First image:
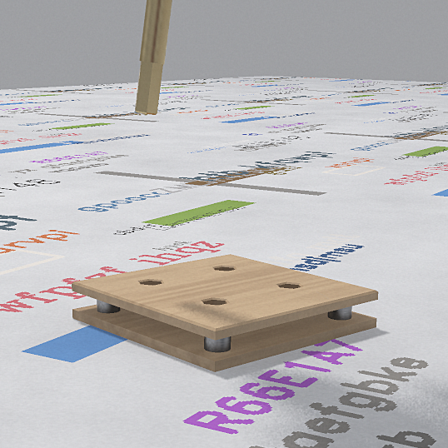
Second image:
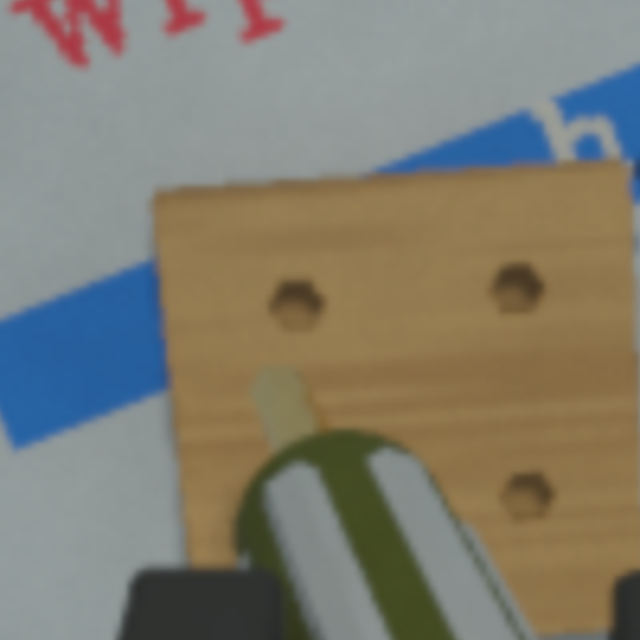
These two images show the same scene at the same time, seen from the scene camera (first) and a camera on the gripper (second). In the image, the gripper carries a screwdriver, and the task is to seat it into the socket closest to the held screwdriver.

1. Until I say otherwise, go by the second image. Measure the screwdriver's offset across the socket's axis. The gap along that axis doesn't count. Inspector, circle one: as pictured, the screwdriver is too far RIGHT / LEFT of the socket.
Left
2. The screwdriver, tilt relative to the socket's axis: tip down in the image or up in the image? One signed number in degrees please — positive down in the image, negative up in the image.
-3
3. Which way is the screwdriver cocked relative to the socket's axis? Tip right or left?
Left
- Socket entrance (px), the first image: (151, 282)
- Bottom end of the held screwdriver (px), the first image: (145, 113)
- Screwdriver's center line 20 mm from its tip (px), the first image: (158, 10)
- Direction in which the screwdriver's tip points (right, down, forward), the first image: [-0.14, 0.96, 0.23]
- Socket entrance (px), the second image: (296, 305)
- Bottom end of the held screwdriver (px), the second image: (279, 388)
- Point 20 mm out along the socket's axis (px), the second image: (294, 349)
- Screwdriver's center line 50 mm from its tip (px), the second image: (363, 583)
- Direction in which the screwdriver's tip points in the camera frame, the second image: [-0.19, -0.39, 0.90]
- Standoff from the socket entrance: 35.1 mm
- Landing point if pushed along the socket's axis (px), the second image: (284, 307)
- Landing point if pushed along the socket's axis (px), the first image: (146, 282)
